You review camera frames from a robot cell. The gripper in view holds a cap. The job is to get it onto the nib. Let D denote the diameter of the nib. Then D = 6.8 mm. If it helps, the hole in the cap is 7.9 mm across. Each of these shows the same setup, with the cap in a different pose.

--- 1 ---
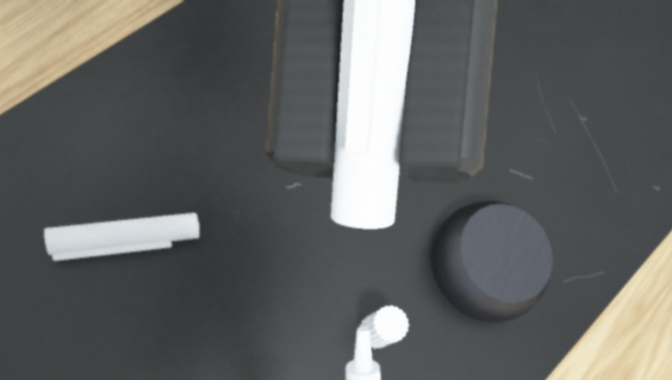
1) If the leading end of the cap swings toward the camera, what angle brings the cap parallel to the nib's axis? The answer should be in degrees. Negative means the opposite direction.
-4

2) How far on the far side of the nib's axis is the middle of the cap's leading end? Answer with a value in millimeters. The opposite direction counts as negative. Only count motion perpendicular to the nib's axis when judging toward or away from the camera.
-1.5
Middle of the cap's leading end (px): (362, 220)
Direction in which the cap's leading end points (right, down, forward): [-0.06, 0.94, 0.34]

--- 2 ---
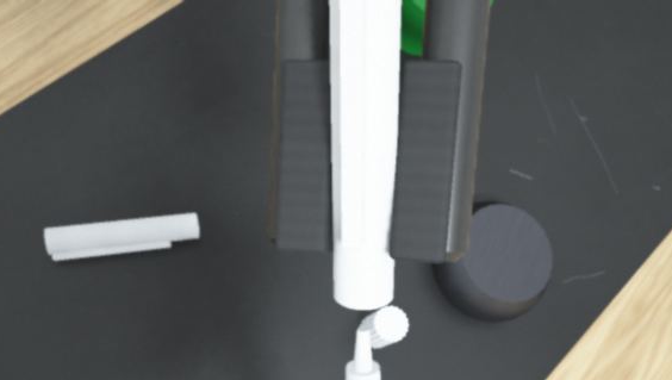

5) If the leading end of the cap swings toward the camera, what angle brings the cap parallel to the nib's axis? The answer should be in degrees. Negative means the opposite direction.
0

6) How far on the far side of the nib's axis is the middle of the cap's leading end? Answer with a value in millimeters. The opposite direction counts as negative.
0.0
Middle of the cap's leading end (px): (363, 297)
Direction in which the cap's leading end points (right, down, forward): [0.01, 0.91, 0.41]

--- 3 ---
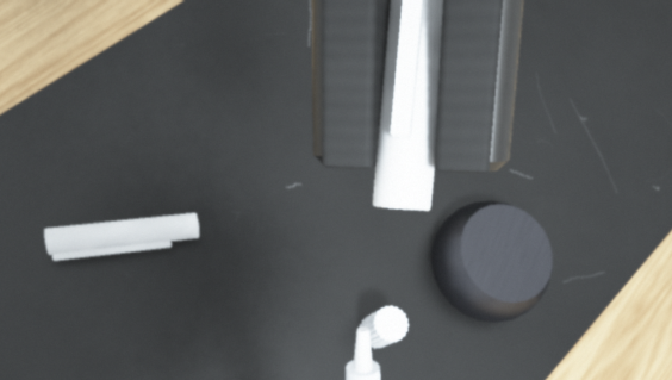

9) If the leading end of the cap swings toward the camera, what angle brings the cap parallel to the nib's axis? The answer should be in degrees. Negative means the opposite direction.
-18

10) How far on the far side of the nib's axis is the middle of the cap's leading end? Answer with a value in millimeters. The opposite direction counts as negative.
8.9
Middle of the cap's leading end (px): (401, 208)
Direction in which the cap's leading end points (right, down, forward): [-0.08, 0.99, 0.12]
